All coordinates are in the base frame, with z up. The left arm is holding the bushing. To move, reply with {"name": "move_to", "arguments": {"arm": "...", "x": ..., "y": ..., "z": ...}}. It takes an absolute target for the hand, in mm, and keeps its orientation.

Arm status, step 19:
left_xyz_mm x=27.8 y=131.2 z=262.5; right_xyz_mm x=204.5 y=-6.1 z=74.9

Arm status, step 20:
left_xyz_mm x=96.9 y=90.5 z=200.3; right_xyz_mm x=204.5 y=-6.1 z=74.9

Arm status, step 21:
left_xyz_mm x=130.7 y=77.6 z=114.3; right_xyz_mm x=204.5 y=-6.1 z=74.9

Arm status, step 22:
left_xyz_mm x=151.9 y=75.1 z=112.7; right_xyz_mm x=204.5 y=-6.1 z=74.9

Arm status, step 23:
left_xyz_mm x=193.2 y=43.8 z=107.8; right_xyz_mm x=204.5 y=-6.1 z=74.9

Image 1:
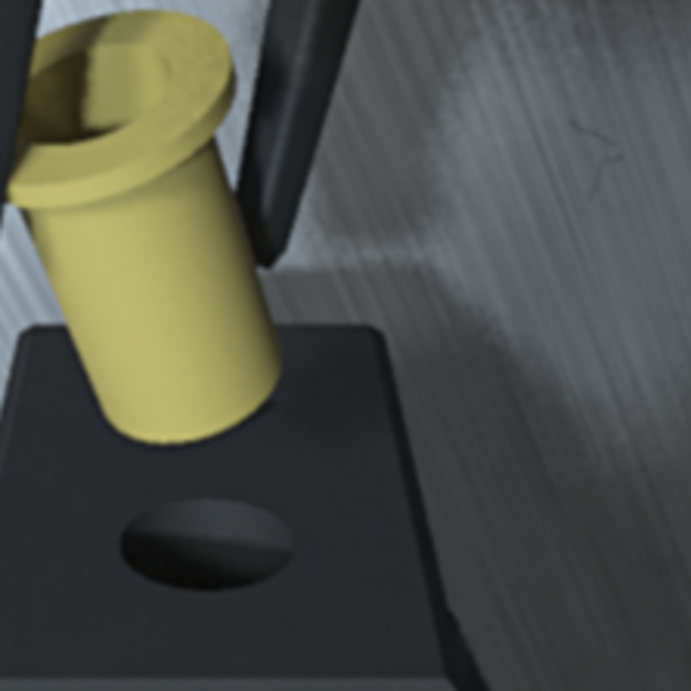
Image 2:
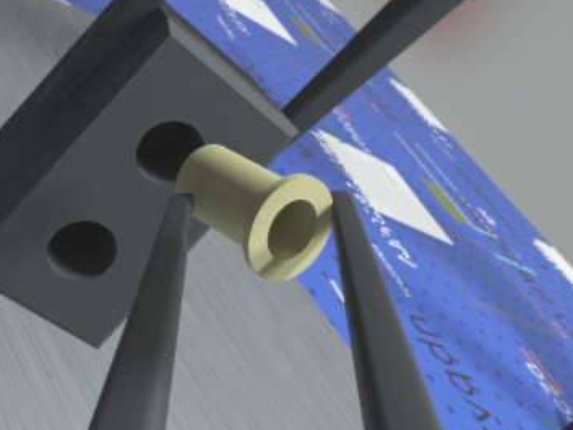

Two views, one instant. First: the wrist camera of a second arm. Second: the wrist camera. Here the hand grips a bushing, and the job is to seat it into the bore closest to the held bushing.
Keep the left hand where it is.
{"name": "move_to", "arguments": {"arm": "left", "x": 193.2, "y": 43.8, "z": 107.8}}
